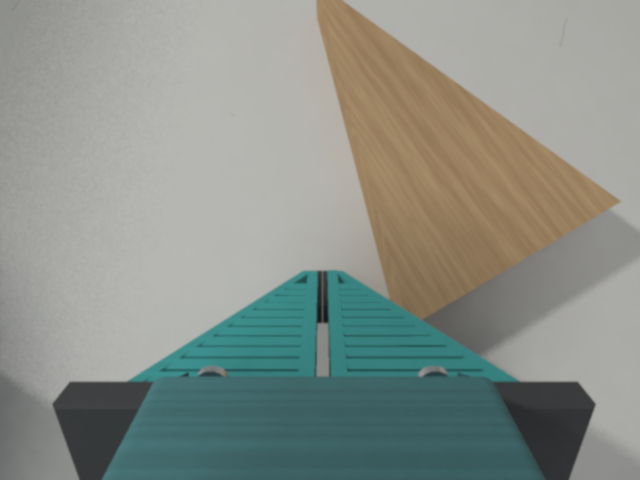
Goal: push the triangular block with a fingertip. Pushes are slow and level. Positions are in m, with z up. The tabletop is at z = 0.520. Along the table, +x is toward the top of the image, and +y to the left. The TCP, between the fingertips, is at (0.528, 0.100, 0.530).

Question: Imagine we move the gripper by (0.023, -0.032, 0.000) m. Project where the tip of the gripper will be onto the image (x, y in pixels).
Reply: (423, 207)

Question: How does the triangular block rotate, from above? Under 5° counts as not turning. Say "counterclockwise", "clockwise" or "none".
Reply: counterclockwise

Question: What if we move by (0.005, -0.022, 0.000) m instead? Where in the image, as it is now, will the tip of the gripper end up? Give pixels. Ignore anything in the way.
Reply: (394, 261)
